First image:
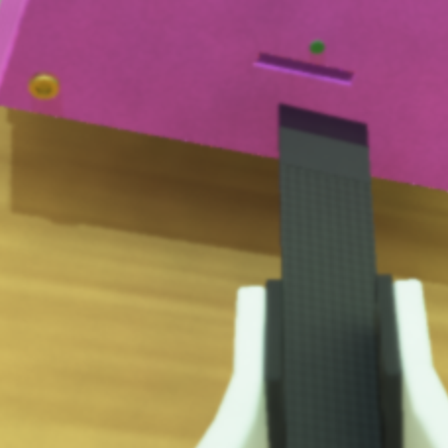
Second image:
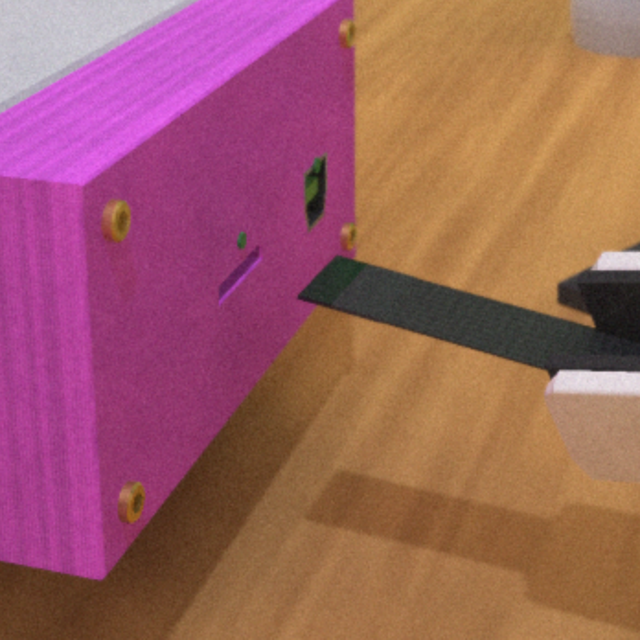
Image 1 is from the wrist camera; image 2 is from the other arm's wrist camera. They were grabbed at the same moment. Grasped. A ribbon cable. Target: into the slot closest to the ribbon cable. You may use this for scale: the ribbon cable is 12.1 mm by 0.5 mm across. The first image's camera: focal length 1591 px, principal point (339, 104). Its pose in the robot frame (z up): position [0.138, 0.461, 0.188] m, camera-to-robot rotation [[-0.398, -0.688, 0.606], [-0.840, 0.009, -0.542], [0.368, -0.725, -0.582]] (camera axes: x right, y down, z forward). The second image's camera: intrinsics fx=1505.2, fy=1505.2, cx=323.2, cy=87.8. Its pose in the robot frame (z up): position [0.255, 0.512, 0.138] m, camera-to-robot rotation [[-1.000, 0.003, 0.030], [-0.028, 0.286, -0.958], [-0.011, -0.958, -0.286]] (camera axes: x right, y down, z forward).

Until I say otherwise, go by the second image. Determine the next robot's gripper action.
Tilt the ribbon cable's back end 8° up in the image, pivoting on its leading end. Shift the ribbon cable 0.6 mm down in the image and 0.8 mm closer to the camera. Then push it straight in.
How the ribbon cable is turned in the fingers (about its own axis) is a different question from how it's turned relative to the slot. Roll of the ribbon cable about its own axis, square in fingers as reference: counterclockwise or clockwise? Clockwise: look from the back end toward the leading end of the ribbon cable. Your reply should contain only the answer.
Clockwise
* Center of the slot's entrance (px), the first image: (306, 68)
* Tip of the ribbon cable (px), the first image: (322, 114)
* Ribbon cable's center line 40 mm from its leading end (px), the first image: (334, 384)
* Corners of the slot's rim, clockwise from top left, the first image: (261, 53), (355, 73), (350, 83), (256, 63)
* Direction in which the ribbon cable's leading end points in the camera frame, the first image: [-0.04, -0.74, 0.67]
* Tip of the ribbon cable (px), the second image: (317, 276)
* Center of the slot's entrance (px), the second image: (241, 272)
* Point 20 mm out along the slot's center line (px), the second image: (408, 293)
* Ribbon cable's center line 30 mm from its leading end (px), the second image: (572, 348)
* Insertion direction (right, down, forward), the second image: [-0.95, -0.08, 0.30]
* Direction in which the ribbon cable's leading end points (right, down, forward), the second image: [-0.92, -0.22, 0.31]
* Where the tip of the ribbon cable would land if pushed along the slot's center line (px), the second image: (244, 267)
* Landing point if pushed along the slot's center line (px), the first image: (313, 69)
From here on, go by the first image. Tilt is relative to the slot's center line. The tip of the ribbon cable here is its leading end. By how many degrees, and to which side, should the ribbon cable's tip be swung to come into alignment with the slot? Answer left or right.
7 degrees, left
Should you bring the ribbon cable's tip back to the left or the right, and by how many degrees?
The left, 7°
